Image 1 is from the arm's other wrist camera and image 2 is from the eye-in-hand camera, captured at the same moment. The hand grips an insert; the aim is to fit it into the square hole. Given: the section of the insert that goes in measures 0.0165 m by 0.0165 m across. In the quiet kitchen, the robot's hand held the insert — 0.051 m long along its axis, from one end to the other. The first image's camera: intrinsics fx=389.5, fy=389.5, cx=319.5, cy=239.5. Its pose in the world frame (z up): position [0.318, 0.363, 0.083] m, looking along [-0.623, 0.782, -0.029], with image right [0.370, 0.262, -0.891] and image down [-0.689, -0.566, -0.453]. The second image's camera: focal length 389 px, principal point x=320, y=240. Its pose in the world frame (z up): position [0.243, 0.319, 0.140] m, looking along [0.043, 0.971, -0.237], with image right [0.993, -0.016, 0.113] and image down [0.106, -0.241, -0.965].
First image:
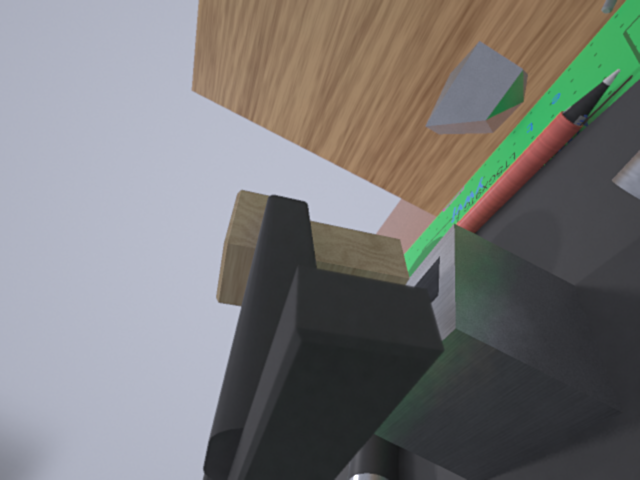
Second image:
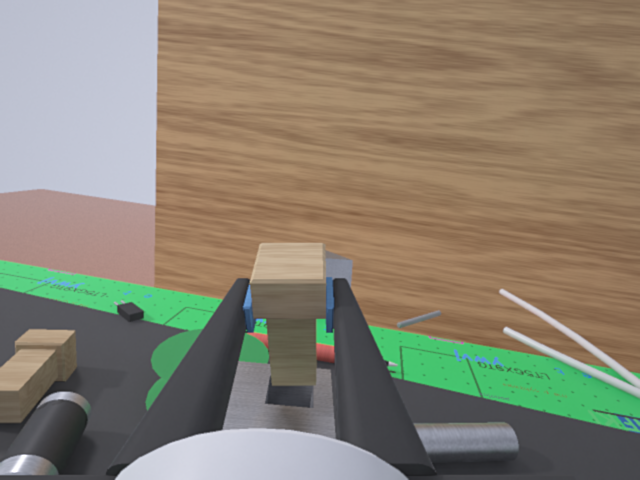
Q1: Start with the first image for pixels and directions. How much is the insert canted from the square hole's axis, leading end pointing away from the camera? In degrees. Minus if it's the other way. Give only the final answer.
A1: 9
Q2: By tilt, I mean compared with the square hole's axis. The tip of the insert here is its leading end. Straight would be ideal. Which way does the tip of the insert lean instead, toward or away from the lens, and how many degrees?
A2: Away from the lens, 9°
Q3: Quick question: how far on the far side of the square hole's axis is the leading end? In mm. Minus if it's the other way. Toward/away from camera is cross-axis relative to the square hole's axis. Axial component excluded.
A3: -0.7
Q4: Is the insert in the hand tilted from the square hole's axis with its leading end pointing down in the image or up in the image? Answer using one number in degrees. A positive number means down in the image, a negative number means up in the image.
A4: -15
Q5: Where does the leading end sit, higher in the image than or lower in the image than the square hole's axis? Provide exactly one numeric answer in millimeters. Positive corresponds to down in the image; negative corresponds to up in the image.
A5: -0.6
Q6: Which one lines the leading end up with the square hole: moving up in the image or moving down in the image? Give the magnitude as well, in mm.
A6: 0.6 mm down
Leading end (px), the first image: x=393, y=276
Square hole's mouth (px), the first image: x=422, y=293
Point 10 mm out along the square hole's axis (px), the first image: x=393, y=278
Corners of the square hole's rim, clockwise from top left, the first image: x=440, y=255, x=438, y=295, x=404, y=331, x=409, y=291
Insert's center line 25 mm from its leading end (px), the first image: x=314, y=261
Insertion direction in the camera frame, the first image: [0.89, 0.45, 0.03]
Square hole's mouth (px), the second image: x=290, y=391
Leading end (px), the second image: x=295, y=368
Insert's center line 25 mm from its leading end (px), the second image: x=293, y=319
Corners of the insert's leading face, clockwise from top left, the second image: x=276, y=352, x=316, y=352, x=316, y=385, x=271, y=385
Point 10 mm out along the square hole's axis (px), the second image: x=292, y=368
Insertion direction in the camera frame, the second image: [-0.11, 0.96, 0.24]
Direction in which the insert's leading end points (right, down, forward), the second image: [0.00, 0.86, 0.50]
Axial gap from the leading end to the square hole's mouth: 10.5 mm
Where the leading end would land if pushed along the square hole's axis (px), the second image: x=292, y=391
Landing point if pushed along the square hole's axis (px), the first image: x=424, y=292
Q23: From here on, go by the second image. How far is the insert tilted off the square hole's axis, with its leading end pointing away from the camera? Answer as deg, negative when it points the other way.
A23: 17
